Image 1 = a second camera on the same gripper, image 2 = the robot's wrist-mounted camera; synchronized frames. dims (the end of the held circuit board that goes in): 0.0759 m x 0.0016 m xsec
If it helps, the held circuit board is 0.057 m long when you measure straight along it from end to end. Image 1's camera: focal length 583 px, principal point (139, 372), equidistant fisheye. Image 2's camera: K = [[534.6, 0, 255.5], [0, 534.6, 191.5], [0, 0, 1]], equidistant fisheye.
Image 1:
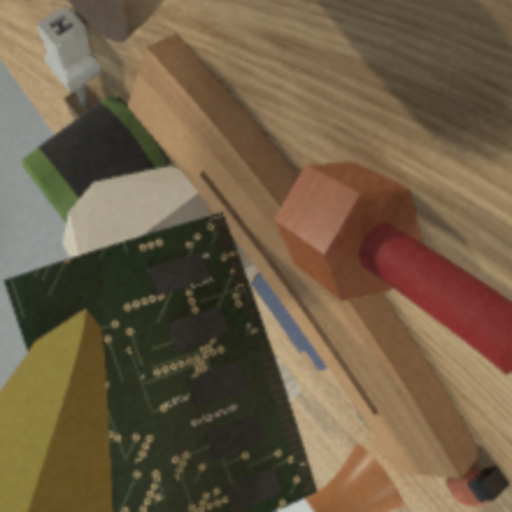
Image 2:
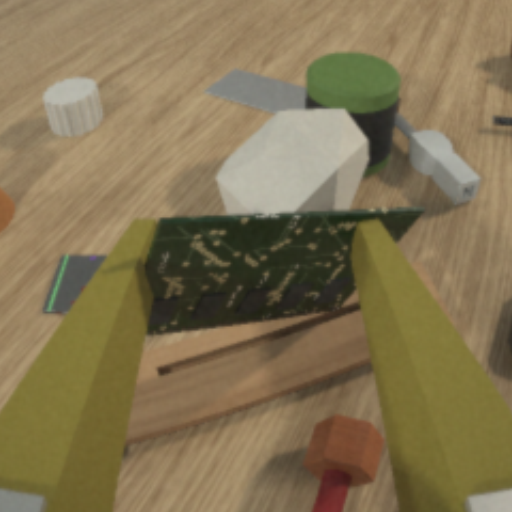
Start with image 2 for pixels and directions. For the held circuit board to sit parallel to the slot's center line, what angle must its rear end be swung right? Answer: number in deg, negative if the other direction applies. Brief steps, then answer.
Leading end at (239, 322)
50 mm back along its center line: (301, 230)
If it were straight, that would be at (247, 245)
The difference has a component of 50.4 px right
At about 4.07 px/mm, that's 50.4 / 4.07 = 12.4 mm
Its rear end leans asin(12.4 / 50) = 14° that way, so its leading end points left
=> -14
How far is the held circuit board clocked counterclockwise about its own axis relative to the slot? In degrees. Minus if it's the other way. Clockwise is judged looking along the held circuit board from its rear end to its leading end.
-3
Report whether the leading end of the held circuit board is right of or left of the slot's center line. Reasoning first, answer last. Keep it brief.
Leading end at (239, 322), slot at (266, 338)
Gap along the axis ≈ 12.8 mm
Pushed straight in, it lands at (238, 336)
Its miss has a component of 27.9 px left
Scale that way ≈ 2.92 px/mm
Offset = 27.9 / 2.92 = 9.6 mm
=> left
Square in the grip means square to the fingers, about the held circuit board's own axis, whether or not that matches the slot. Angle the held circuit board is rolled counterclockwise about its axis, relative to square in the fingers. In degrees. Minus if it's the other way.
19
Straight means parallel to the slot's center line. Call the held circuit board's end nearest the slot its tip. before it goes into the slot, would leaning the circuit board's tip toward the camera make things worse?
yes
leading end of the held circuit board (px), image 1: (273, 353)
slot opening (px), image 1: (293, 294)
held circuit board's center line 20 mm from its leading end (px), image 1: (202, 380)
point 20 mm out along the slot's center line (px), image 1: (236, 339)
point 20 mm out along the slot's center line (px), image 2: (271, 316)
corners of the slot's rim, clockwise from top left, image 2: (156, 367), (363, 299), (367, 307), (159, 376)
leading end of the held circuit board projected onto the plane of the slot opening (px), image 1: (307, 325)
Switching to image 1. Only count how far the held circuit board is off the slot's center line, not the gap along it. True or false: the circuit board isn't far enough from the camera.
False
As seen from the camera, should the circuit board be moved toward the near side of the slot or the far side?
near
